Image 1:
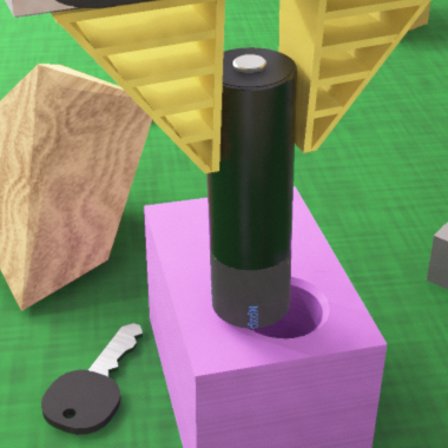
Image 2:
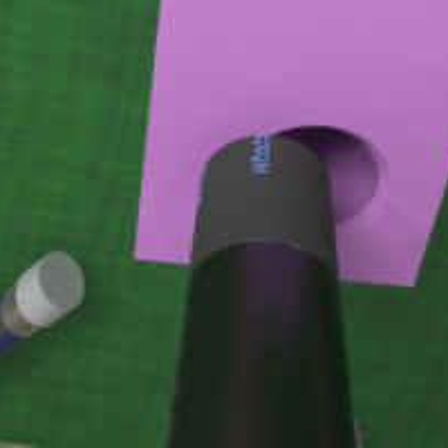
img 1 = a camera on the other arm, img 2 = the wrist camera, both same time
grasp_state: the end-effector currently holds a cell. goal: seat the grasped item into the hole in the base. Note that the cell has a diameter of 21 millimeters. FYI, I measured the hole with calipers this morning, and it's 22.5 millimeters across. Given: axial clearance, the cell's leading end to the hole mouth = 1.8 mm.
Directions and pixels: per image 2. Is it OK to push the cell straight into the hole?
Not yet. Tilt the cell's back end 2 degrees right, pivoting on its tip. Move the cell 0.008 m right and 0.003 m away from the camera. Then guide it straight in.

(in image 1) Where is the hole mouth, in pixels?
(281, 305)

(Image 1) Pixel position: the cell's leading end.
(250, 301)

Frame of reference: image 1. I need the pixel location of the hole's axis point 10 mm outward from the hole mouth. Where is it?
(283, 276)

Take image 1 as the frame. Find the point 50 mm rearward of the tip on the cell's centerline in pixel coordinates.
(250, 143)

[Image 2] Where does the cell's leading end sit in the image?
(265, 184)

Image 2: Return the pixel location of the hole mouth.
(313, 187)

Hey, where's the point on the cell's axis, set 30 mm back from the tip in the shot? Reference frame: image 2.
(262, 374)

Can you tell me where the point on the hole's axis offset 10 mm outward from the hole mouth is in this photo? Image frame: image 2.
(318, 237)

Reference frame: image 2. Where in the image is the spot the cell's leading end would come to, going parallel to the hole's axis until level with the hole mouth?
(265, 176)

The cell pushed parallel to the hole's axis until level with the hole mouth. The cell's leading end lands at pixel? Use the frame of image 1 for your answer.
(250, 307)
